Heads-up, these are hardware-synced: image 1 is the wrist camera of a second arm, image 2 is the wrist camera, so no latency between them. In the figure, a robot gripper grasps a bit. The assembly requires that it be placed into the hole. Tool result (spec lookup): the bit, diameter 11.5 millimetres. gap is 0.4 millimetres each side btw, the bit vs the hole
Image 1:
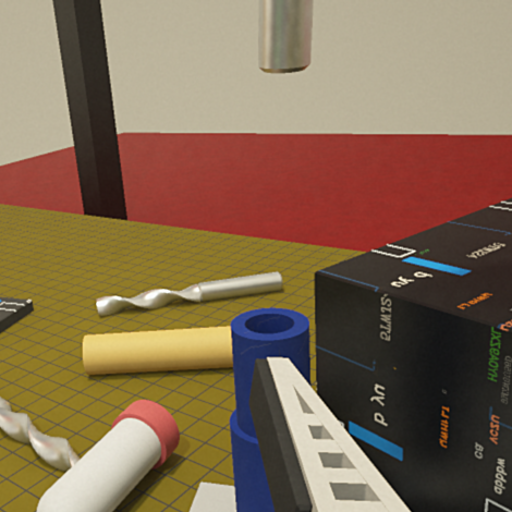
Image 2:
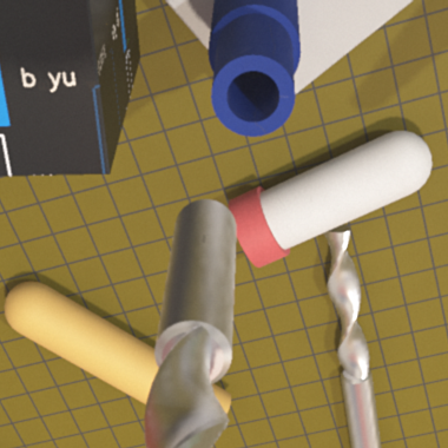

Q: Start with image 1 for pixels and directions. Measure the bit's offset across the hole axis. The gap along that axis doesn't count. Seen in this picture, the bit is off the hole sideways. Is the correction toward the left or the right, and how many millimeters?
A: Toward the left, 5.7 mm
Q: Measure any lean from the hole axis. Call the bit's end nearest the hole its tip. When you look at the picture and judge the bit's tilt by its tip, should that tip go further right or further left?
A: The tip should go further right.
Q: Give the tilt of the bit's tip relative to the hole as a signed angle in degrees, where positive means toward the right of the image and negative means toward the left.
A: -3°
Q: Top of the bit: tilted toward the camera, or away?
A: Toward
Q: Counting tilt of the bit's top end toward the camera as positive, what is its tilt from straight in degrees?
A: 5°
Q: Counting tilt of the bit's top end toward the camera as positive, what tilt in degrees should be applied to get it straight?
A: -5°
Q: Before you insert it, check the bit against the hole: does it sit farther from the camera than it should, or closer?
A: Farther
